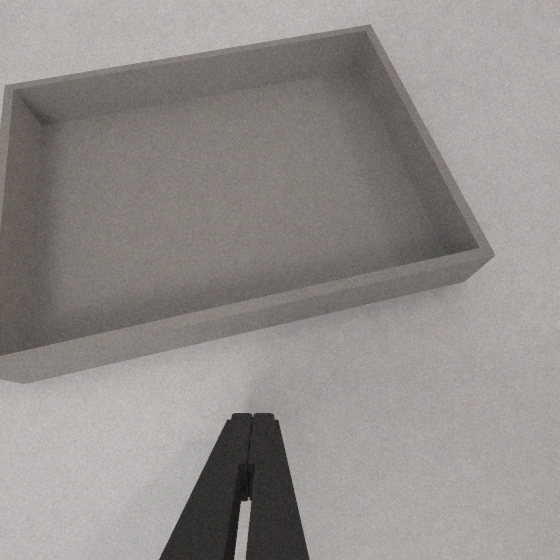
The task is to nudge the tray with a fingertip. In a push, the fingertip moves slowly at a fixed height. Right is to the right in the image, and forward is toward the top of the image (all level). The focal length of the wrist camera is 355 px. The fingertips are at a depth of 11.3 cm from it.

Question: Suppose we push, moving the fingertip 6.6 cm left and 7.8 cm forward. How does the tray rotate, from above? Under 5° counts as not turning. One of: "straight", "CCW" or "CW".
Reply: CW

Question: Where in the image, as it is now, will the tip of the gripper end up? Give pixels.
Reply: (98, 223)

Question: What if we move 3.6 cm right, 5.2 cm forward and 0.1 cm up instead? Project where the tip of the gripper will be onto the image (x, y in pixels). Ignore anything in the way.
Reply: (353, 281)
